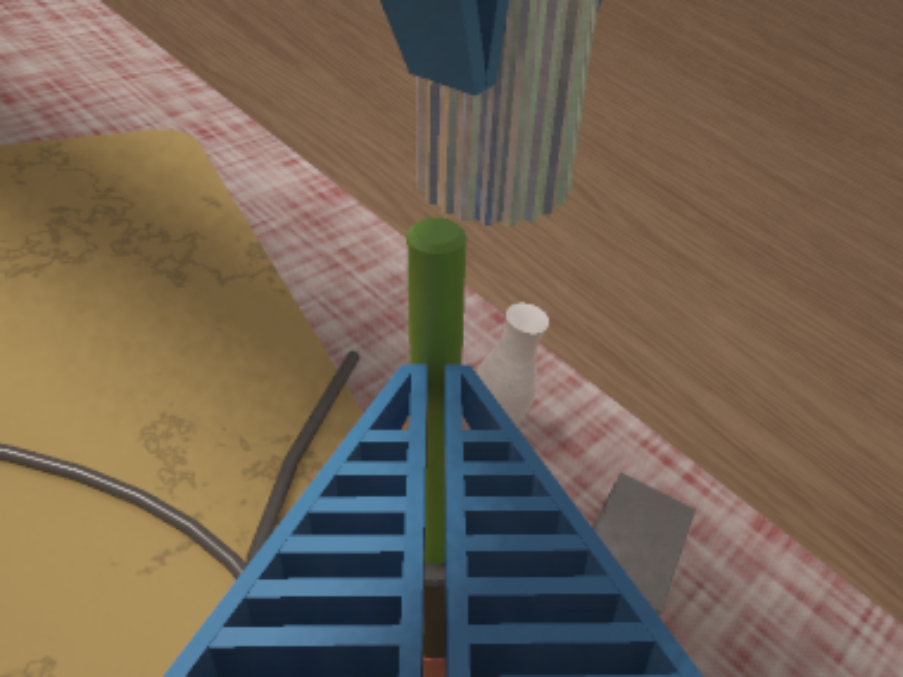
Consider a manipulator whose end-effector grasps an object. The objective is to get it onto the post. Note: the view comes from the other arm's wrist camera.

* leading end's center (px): x=493, y=181
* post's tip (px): x=436, y=230
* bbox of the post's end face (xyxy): [413, 217, 459, 244]
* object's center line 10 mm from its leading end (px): x=500, y=81
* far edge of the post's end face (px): x=437, y=217
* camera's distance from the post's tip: 8.9 cm
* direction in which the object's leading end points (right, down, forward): [-0.05, 0.74, 0.67]
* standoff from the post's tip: 8.4 mm
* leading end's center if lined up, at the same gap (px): x=437, y=159
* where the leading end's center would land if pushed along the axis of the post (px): x=489, y=252
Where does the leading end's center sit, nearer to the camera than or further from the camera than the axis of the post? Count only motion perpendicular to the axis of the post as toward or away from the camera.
nearer
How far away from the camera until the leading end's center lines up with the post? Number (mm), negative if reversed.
3.6
